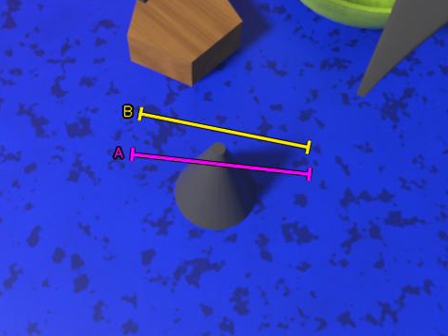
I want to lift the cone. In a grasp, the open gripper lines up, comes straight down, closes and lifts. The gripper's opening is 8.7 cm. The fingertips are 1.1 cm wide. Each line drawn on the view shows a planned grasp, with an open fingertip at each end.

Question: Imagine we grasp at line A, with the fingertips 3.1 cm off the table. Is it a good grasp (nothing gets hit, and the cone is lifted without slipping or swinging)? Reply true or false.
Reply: true
